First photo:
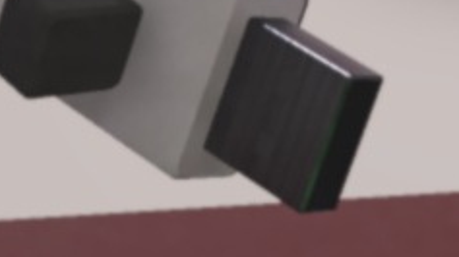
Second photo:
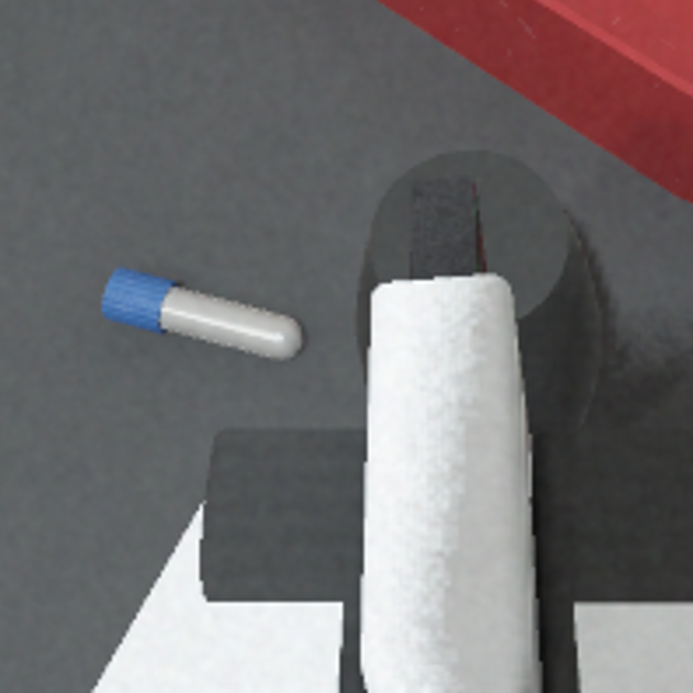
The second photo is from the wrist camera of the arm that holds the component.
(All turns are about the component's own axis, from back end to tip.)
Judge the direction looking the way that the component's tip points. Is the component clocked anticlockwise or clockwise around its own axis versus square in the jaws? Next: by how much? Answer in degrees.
Anticlockwise, 7°
